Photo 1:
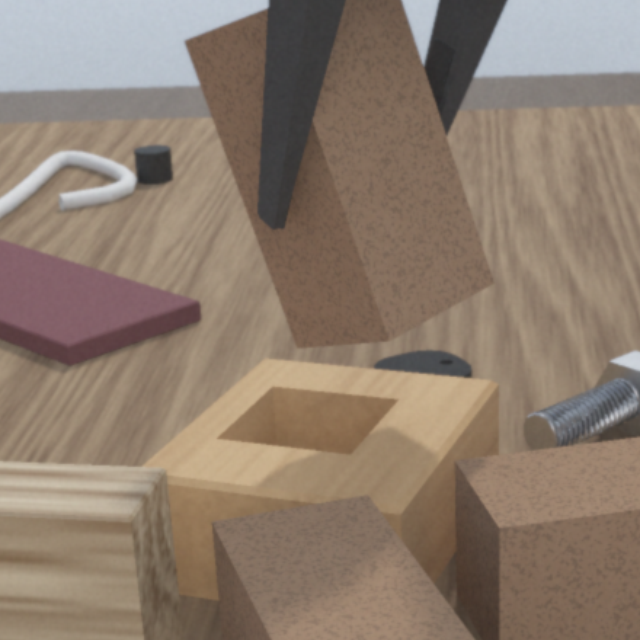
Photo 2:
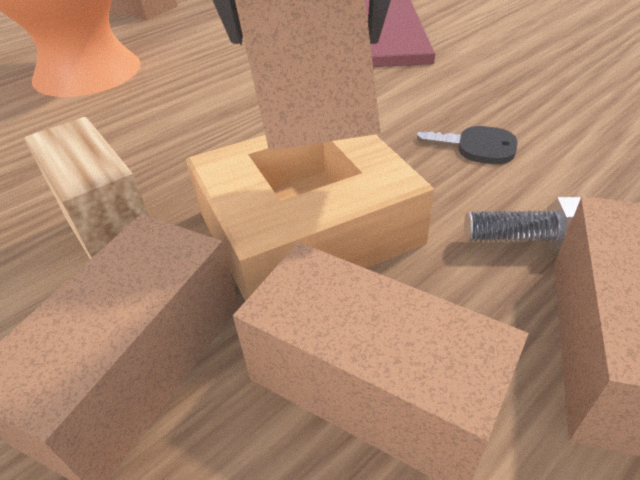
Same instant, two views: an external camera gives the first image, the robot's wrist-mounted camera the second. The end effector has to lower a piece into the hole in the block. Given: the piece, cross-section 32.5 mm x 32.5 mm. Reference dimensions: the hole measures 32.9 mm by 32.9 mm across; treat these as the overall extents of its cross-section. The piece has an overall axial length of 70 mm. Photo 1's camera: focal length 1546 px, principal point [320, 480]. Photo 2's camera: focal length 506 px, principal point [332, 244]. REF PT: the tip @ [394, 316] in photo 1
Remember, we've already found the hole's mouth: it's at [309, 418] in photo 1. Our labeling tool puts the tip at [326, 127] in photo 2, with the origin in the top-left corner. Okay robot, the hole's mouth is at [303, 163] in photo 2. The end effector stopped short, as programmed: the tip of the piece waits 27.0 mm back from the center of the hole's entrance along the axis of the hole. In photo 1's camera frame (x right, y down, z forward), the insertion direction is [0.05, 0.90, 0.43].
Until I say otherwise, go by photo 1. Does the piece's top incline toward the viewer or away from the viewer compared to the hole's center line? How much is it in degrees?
Away, 8°

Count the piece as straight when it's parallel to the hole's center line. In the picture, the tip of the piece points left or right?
right

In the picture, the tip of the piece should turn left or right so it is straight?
left

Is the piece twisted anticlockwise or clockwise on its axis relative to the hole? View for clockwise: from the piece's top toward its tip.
Clockwise

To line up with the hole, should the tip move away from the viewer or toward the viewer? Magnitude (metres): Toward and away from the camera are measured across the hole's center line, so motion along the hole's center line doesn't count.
Away, 0.008 m

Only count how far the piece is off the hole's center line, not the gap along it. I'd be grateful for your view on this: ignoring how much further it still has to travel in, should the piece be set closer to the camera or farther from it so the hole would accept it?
farther

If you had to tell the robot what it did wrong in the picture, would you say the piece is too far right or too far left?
I'd say it's too far right.

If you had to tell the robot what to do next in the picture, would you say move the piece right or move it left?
I'd say move it left.
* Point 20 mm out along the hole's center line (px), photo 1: [305, 337]
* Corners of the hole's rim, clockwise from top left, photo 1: [215, 438], [272, 386], [399, 399], [350, 454]
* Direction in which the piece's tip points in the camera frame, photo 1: [0.34, 0.90, 0.28]
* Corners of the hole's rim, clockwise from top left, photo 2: [247, 154], [323, 131], [362, 173], [280, 201]
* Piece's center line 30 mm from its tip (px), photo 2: [309, 25]
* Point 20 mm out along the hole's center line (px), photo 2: [299, 116]
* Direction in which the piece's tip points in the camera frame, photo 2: [0.16, 0.88, 0.45]
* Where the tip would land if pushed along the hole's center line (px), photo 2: [329, 194]
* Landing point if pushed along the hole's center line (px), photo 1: [398, 428]

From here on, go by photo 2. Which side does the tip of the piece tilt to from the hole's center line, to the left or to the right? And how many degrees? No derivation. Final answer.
Right, 6°

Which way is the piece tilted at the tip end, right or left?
Right

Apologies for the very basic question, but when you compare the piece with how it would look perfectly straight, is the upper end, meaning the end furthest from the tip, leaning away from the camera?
Yes

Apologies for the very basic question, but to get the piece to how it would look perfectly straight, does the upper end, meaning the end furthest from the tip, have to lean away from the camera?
No
